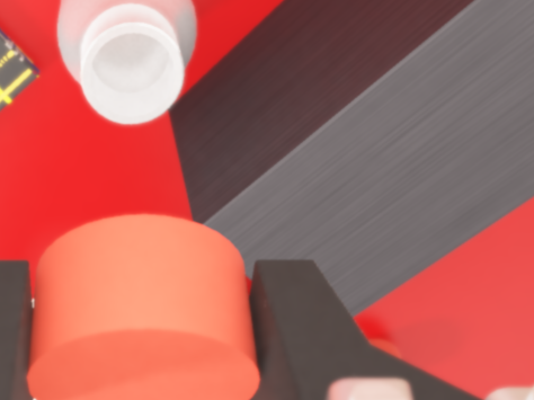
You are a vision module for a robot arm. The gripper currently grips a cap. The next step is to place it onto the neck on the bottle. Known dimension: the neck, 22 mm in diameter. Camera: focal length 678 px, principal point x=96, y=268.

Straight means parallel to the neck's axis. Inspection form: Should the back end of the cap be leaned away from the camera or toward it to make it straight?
The back end should be leaned 19.4° toward the camera.
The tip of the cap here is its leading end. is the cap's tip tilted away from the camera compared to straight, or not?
no
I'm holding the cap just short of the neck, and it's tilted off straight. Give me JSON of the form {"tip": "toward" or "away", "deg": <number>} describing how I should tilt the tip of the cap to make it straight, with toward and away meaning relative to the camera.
{"tip": "away", "deg": 19.4}
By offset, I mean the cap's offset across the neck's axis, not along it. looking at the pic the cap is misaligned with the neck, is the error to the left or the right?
to the left
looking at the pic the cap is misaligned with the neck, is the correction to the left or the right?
to the right
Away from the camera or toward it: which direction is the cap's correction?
Toward the camera.
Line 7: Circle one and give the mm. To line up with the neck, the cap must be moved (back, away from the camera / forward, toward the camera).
Forward, toward the camera, 1 mm
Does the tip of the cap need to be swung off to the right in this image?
No.
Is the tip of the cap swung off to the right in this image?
Yes.
